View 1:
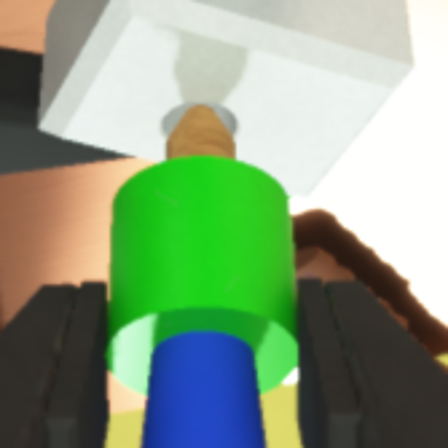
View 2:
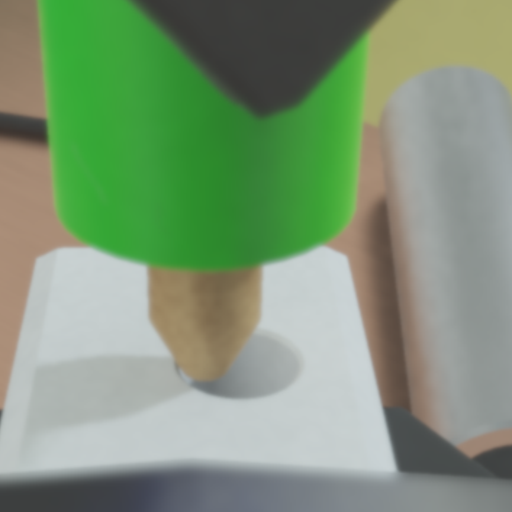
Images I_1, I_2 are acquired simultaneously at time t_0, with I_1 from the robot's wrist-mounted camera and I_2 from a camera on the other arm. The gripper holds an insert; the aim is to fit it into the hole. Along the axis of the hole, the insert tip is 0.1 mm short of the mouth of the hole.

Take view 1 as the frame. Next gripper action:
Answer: Move the insert 2.2 mm farther from the camera. Then push it straight in.
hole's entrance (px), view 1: (200, 127)
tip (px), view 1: (200, 114)
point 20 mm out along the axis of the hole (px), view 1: (201, 314)
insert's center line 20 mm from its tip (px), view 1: (202, 302)
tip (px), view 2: (204, 367)
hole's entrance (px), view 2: (239, 361)
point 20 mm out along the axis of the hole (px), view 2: (246, 15)
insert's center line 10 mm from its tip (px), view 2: (204, 209)
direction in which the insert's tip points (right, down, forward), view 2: [0.01, 0.82, 0.57]
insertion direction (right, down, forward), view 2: [0.01, 0.82, 0.57]
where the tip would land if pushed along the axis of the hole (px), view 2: (204, 369)
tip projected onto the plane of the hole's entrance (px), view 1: (200, 112)
